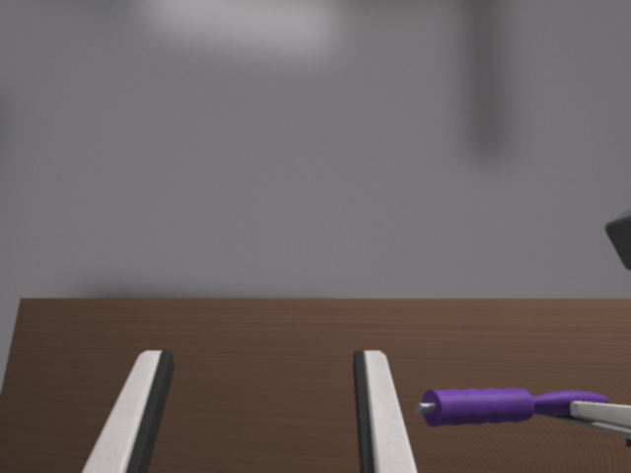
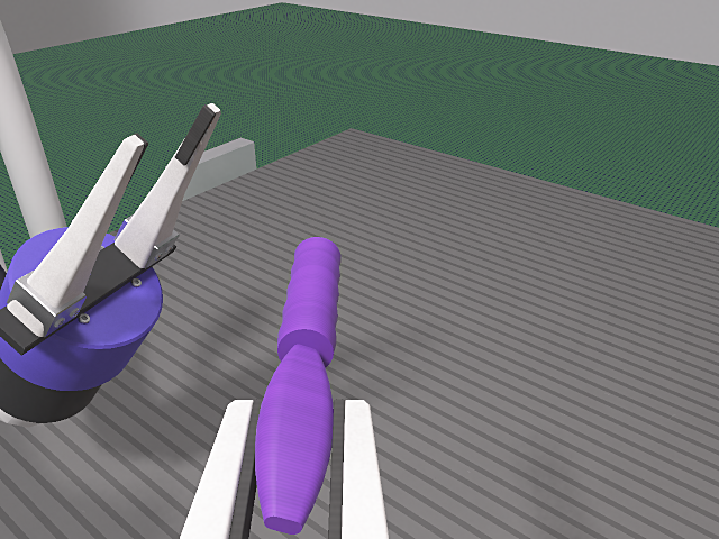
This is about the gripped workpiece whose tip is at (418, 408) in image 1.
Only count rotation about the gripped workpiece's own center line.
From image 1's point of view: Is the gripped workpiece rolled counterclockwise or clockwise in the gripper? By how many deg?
counterclockwise, 22°
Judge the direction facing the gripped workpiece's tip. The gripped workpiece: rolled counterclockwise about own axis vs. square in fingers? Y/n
yes
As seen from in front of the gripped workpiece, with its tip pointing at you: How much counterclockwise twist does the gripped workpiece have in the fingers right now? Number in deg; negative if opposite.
22
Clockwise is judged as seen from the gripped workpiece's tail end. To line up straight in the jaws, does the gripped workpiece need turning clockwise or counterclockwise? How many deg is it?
counterclockwise, 22°
